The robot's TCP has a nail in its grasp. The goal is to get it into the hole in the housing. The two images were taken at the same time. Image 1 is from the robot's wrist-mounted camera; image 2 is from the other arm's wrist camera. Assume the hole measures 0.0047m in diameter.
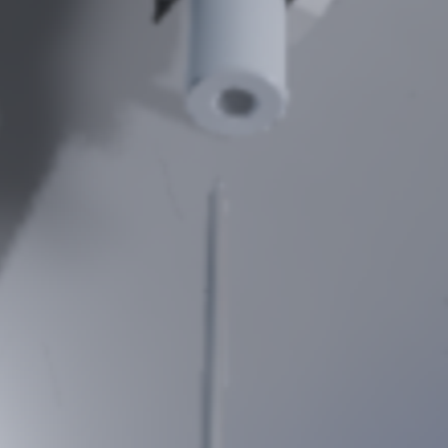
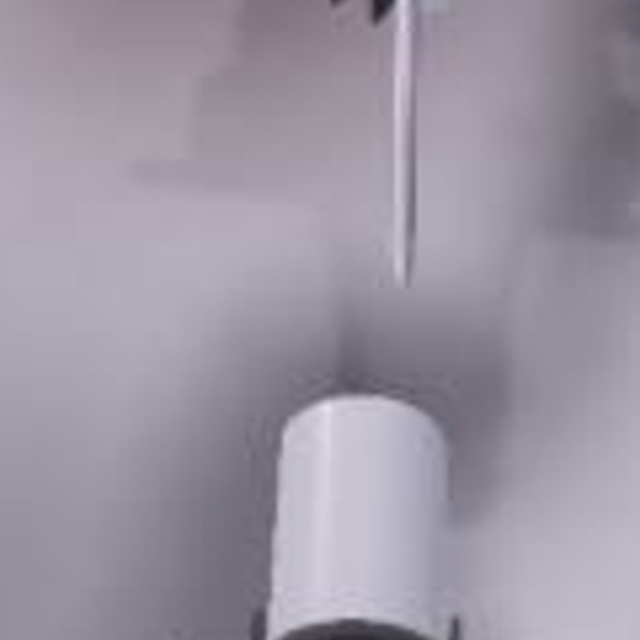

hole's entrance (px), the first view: (235, 104)
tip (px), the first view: (217, 178)
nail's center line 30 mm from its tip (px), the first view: (212, 430)
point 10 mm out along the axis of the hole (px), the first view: (234, 171)
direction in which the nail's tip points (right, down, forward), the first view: [0.02, -0.71, 0.70]
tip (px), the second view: (399, 297)
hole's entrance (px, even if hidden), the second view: (363, 439)
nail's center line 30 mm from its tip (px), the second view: (406, 22)
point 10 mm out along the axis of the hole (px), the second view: (367, 326)
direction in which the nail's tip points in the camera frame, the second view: [-0.03, 0.72, -0.69]
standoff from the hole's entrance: 12.4 mm
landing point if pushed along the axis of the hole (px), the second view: (397, 436)
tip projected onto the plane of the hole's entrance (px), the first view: (219, 93)
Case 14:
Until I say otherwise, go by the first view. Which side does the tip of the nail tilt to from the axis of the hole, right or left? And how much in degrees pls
0°
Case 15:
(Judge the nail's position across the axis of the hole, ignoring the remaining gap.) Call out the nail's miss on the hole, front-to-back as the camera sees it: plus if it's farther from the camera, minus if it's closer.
-1.7 mm
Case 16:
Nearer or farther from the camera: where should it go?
farther
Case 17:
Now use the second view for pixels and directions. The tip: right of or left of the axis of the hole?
right
